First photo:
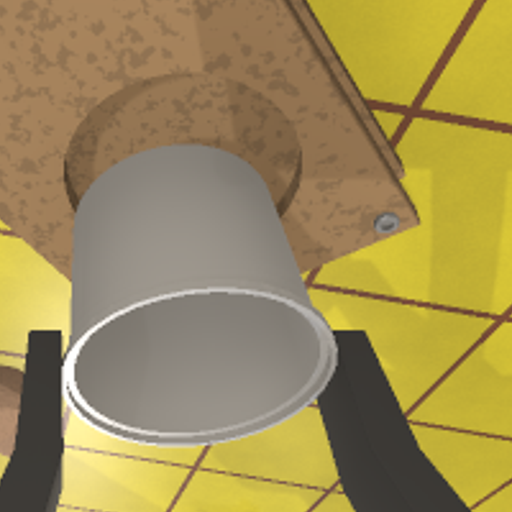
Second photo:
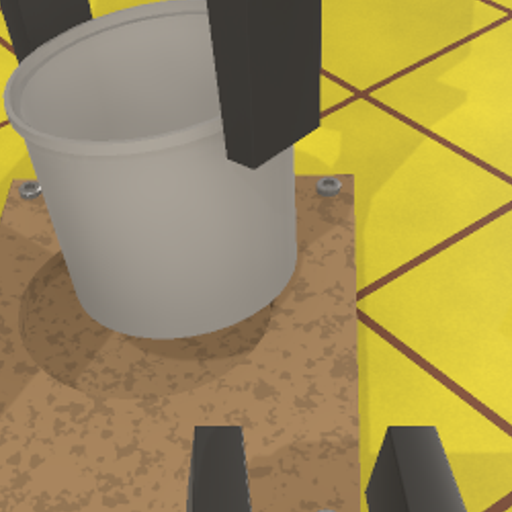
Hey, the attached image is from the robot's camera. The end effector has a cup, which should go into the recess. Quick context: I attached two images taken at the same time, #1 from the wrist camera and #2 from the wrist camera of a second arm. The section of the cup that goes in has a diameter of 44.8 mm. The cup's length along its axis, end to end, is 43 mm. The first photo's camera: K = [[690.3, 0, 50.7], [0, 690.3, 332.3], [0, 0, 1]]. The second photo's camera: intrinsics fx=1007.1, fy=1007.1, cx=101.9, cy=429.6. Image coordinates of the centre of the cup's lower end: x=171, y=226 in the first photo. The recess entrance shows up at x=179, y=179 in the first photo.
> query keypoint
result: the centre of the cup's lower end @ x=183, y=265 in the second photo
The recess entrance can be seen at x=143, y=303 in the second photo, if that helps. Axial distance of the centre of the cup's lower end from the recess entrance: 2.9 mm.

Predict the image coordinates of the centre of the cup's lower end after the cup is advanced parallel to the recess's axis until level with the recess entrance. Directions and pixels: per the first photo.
x=171, y=217
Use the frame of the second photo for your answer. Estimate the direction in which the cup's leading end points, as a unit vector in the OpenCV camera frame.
[0.20, 0.70, 0.69]
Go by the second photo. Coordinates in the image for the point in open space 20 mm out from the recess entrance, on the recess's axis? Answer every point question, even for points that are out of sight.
x=133, y=224
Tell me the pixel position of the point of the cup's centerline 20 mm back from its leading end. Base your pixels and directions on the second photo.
x=168, y=179
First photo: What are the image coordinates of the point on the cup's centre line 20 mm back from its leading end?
x=181, y=290
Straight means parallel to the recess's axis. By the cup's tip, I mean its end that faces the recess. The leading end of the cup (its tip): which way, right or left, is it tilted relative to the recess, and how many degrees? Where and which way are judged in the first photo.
Left, 7°
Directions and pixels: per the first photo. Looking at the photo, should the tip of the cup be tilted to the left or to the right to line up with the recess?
To the right.
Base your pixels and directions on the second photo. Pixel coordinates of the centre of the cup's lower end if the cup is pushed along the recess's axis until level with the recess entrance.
x=184, y=276
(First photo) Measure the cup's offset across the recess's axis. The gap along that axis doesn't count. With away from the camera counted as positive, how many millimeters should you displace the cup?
-11 mm
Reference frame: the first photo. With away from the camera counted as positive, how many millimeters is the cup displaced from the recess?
11 mm
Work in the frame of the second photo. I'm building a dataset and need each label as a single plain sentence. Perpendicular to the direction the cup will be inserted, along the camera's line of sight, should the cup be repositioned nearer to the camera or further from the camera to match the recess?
It should be repositioned nearer to the camera.
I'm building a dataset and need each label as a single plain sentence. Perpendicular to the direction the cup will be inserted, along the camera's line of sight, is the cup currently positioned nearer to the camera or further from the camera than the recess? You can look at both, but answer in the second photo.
It is positioned further from the camera.
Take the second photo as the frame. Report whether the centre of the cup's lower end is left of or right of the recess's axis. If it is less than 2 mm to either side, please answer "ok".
Right
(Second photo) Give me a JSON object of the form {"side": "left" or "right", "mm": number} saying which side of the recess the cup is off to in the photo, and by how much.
{"side": "right", "mm": 9}
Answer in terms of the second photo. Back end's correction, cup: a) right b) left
a
